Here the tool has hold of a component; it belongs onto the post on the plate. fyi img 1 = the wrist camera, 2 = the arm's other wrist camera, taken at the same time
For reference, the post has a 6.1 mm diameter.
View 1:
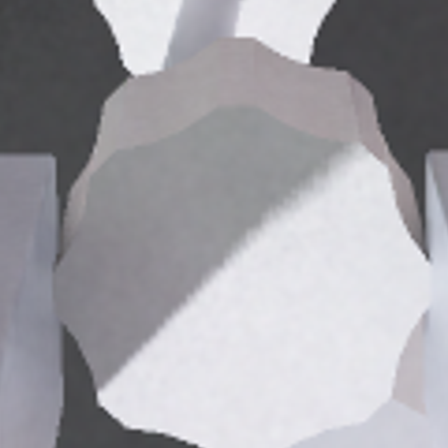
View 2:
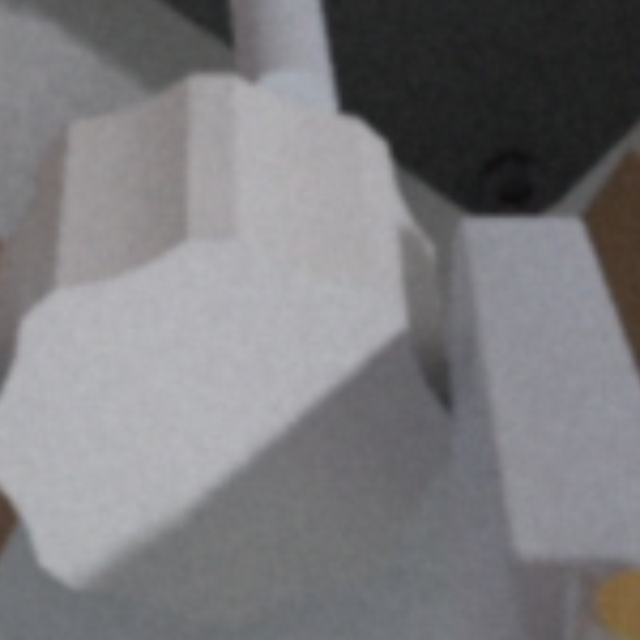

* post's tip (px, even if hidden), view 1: x=182, y=126
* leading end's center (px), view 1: x=241, y=200
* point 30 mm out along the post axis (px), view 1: x=153, y=254
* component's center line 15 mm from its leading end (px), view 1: x=241, y=273
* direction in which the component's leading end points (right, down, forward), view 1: [0.01, -0.23, 0.97]
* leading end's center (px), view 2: x=215, y=264
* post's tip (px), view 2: x=289, y=111
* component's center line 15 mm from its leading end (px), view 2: x=215, y=414
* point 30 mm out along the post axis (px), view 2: x=327, y=377
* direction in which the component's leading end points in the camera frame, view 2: [0.00, -0.59, 0.80]
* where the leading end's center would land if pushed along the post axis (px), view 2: x=202, y=111
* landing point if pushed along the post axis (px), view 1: x=250, y=127
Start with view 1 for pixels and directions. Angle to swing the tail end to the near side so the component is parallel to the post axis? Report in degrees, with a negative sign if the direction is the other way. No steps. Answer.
0
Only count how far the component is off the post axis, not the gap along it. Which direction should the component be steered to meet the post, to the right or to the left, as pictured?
It should be steered to the left.
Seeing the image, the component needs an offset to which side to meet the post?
The left
